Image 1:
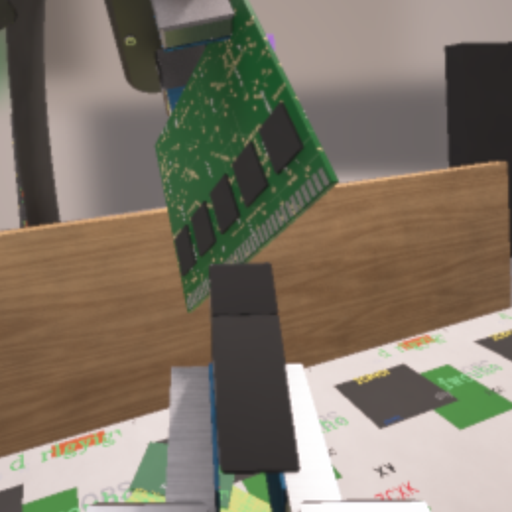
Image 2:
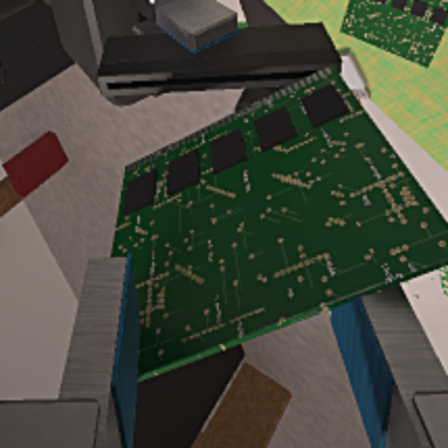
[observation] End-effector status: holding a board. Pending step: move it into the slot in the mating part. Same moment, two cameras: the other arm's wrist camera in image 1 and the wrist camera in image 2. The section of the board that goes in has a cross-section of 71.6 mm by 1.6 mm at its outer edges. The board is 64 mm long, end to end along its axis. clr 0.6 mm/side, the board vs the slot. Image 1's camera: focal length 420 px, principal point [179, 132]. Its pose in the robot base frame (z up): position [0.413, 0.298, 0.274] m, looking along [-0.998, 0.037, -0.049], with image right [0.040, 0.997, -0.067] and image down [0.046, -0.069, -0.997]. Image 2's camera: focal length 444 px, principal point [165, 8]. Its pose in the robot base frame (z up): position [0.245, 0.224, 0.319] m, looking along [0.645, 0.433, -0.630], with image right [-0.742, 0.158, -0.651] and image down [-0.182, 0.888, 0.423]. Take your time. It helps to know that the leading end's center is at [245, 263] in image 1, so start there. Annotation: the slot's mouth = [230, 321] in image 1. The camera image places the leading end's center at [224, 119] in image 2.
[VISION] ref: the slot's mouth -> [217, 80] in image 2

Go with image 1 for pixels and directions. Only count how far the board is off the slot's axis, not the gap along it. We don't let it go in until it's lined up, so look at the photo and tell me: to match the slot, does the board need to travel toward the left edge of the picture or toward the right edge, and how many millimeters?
Toward the left edge, 4.7 mm
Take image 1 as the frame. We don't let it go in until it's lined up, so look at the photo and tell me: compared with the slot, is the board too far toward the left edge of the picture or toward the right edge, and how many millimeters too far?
Toward the right edge, 4.7 mm
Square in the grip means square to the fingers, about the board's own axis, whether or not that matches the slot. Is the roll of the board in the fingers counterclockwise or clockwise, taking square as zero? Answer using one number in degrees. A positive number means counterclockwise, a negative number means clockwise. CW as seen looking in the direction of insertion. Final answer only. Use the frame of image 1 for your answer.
+27
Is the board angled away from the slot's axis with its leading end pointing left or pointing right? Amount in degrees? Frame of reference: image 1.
10° right
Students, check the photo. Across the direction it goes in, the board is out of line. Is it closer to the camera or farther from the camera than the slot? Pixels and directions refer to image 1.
Farther
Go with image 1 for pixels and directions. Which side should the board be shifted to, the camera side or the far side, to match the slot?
The camera side, 1.6 mm.
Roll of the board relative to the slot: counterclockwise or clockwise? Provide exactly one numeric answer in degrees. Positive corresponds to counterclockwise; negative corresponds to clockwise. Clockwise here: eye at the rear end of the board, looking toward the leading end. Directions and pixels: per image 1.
+25
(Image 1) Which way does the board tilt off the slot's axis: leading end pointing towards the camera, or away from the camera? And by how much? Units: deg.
1° towards
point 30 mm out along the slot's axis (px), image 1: [220, 198]
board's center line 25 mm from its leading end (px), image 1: [219, 177]
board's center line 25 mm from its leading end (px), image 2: [234, 175]
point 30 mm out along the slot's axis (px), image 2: [224, 151]
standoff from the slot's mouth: 13.2 mm
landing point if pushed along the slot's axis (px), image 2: [221, 91]
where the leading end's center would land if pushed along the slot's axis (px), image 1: [251, 321]
